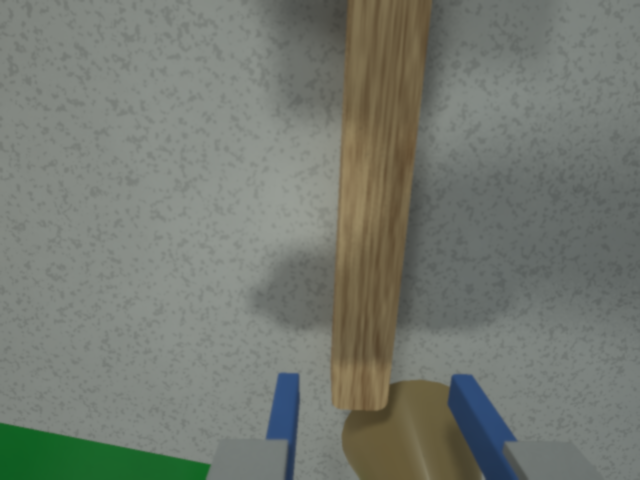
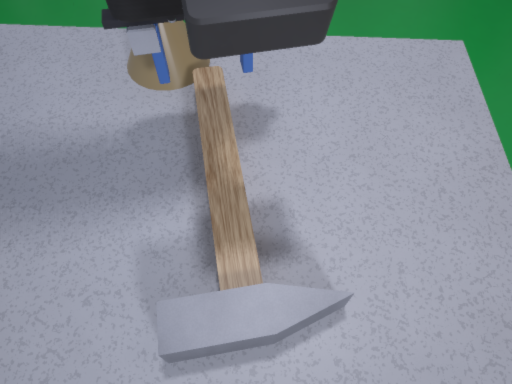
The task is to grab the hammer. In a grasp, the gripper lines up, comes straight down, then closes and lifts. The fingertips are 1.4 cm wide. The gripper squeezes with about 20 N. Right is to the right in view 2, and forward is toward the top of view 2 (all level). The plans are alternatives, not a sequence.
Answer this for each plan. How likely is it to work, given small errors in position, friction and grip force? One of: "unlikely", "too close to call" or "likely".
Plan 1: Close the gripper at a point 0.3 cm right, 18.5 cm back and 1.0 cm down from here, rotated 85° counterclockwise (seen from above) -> too close to call
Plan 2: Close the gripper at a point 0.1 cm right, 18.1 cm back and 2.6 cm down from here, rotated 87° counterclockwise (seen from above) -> likely
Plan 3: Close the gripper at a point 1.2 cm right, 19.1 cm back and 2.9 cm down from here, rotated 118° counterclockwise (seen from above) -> unlikely
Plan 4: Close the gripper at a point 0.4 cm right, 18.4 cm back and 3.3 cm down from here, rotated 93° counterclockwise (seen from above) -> likely
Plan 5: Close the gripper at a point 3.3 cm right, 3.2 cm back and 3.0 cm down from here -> unlikely
